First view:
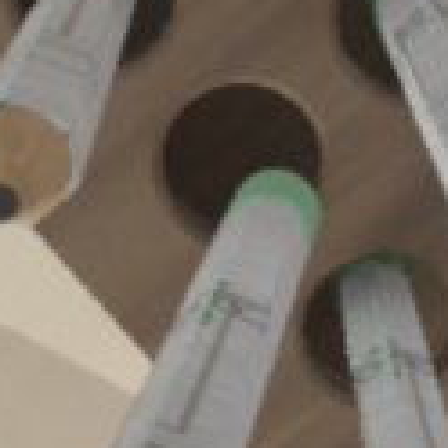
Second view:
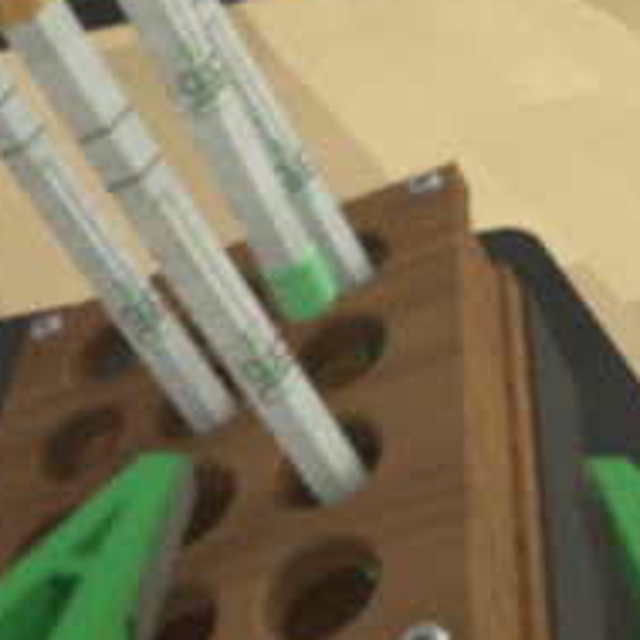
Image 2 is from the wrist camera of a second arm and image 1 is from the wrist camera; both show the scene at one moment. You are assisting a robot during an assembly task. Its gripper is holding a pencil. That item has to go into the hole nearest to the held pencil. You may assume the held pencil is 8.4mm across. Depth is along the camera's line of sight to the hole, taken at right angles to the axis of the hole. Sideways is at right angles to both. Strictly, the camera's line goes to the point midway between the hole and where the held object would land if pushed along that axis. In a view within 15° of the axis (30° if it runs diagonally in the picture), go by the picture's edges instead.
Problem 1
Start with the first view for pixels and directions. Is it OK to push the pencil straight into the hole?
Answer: Not yet. Tilt the pencil's back end 7° to the right, pivoting on its leading end. Move the pencil 4 mm to the left and 3 mm toward the top of the picture. Then push it straight in.
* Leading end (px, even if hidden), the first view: [277, 209]
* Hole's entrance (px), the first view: [241, 165]
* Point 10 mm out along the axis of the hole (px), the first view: [241, 189]
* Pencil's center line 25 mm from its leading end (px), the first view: [247, 282]
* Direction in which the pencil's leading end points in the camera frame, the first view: [0.17, -0.34, 0.92]
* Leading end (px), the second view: [310, 304]
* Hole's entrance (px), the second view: [333, 353]
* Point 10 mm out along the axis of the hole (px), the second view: [302, 304]
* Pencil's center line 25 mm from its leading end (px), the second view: [245, 177]
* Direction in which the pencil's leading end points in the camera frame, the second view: [0.32, 0.67, 0.67]
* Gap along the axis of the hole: 6 mm
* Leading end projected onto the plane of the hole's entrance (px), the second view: [329, 335]
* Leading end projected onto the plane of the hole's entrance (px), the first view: [275, 193]
